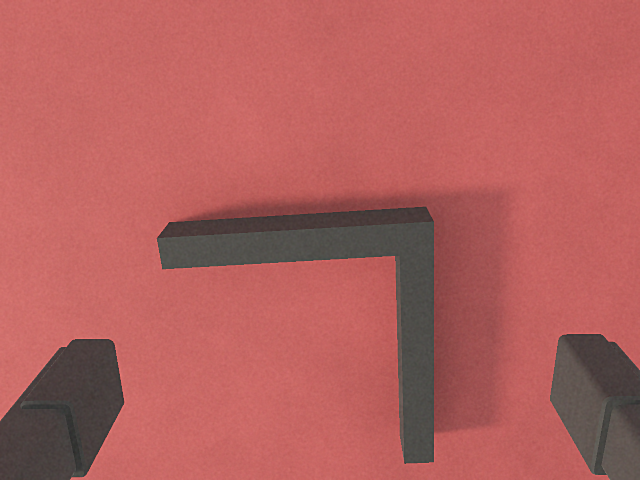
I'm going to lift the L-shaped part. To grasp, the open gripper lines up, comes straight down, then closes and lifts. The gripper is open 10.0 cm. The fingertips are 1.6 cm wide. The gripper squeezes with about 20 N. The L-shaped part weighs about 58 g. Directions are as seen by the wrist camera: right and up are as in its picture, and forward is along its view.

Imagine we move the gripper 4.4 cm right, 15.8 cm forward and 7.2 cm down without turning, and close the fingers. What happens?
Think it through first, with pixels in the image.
Open fingertips: (315, 443) and (515, 442)
Their height above the table: 0.8 cm
Way in: clear.
The fingers overlap it by 1.2 cm from their tips.
Width at the pads: 1.4 cm
Once gripped, the pads press on it head-on.
Weight: about 58 g
Center of mass: (356, 296), 8.7 cm horizontally from the middle of where it's gripped
The pads can hold that.
Answer: It's held firmly, and lifts cleanly.
